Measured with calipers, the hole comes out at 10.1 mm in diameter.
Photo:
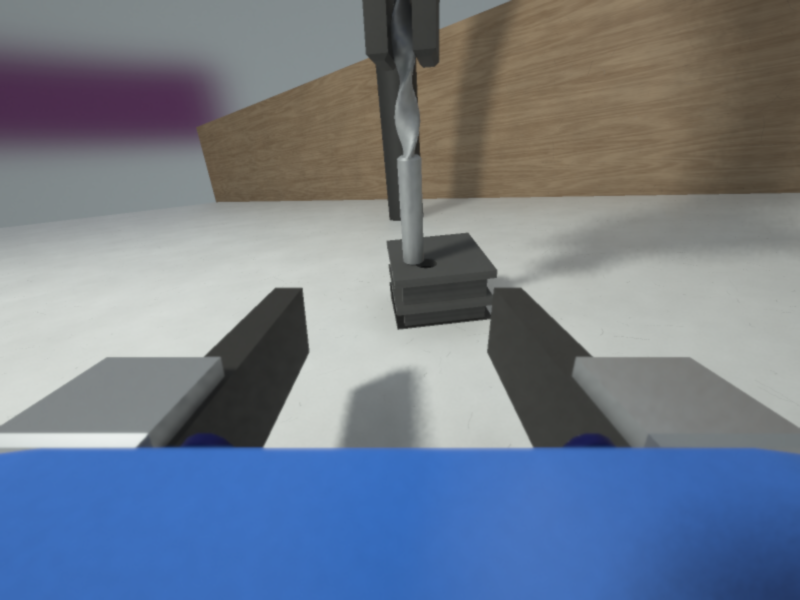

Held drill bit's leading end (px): (413, 261)
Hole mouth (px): (426, 263)
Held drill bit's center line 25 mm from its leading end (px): (411, 210)
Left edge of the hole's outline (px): (415, 263)
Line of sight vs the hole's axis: 64.0 degrees
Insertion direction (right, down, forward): [0.06, 0.84, 0.54]

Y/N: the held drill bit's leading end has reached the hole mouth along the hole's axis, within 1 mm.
Yes
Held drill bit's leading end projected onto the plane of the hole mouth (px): (413, 262)

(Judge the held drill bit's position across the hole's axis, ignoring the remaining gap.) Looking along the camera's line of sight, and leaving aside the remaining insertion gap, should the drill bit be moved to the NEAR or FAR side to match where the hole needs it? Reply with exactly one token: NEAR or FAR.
NEAR
